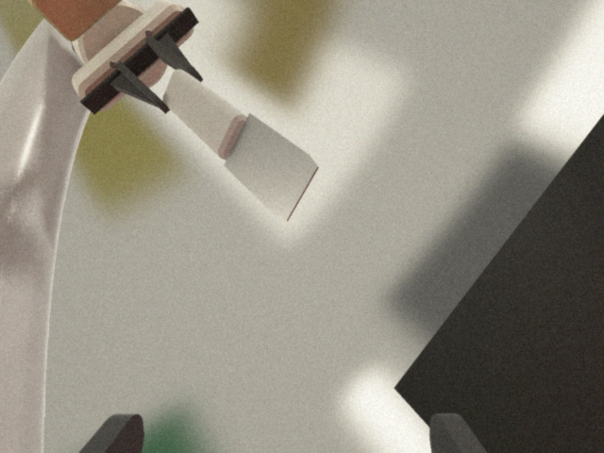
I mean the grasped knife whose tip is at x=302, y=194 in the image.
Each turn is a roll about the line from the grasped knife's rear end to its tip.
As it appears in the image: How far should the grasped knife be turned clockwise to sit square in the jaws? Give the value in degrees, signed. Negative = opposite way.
25.2
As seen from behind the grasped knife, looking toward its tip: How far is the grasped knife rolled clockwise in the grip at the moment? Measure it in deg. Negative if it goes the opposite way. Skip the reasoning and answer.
25.2
